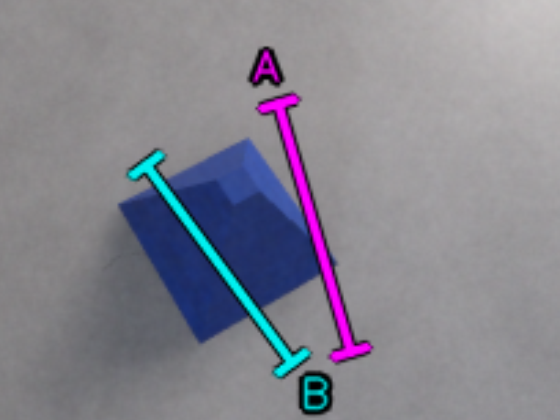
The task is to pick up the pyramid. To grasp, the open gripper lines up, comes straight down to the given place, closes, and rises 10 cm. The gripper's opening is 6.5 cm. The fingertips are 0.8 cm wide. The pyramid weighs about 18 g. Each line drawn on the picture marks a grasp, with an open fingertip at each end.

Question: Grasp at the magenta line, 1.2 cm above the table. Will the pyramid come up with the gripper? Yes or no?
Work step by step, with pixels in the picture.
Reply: Open fingertips: (278, 103) and (350, 352)
Way in: clear.
The fingers overlap it by 0.2 cm from their tips.
They meet a corner or a slope.
That's too steep for friction to hold.
Answer: No
